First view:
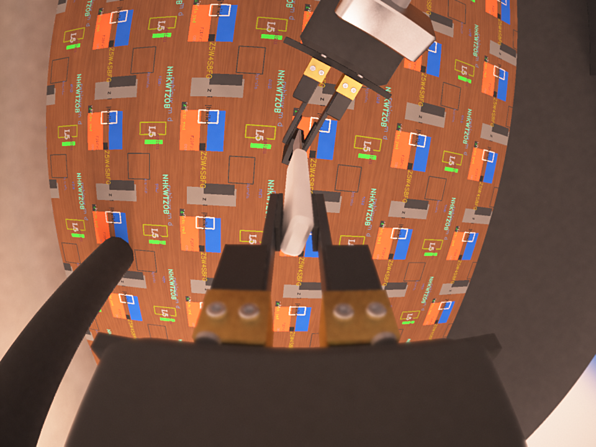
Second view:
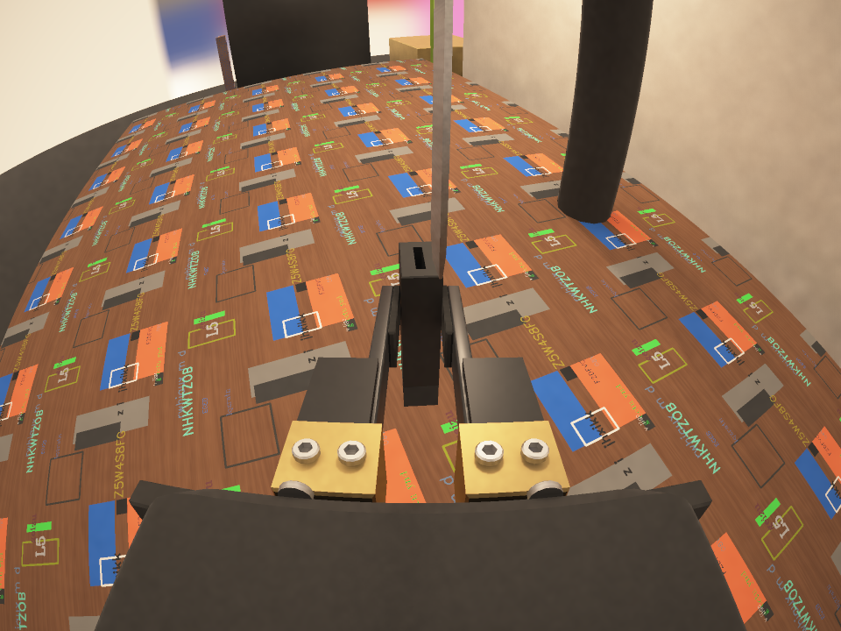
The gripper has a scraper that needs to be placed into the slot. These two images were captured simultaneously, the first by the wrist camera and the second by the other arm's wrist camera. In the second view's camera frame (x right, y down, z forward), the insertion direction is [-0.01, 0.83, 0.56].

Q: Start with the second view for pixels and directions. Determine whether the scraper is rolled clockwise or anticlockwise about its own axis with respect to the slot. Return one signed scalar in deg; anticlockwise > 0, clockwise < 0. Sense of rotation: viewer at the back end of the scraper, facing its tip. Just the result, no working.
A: 3
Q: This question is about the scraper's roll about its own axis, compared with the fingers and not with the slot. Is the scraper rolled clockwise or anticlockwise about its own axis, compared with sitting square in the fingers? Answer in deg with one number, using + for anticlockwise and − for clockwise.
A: -20
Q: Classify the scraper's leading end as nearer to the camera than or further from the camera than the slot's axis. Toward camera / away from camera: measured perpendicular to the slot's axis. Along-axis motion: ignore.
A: Nearer
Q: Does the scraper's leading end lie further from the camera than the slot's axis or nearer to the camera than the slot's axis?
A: Nearer
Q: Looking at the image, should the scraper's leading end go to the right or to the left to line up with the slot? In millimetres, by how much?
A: 5.3 mm left
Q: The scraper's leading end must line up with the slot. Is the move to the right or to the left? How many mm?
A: 5.3 mm left
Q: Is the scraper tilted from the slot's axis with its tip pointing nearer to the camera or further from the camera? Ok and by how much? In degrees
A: 0 degrees
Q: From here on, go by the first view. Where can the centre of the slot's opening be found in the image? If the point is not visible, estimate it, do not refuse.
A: (293, 153)
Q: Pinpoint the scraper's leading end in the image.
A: (297, 135)
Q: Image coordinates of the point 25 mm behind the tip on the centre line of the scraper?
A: (297, 142)
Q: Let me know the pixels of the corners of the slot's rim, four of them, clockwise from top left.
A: (294, 144), (297, 146), (291, 161), (288, 160)
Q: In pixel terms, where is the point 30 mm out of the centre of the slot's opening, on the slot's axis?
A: (292, 164)
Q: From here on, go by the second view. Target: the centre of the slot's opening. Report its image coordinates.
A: (419, 257)
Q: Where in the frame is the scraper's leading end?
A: (437, 268)
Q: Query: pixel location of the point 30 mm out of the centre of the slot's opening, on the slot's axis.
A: (419, 163)
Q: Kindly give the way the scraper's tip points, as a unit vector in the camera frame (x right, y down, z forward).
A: [-0.01, 0.83, 0.56]
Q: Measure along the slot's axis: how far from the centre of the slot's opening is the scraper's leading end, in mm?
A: 5.2 mm
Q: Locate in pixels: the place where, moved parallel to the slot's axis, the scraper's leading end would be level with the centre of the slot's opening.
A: (436, 285)
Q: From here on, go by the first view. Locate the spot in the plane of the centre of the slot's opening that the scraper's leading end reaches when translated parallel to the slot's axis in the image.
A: (297, 133)
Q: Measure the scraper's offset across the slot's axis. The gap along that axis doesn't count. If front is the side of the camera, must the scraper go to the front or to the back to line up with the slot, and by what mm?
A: To the back, 18.2 mm.
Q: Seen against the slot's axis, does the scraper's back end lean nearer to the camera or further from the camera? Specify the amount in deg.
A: 0 degrees
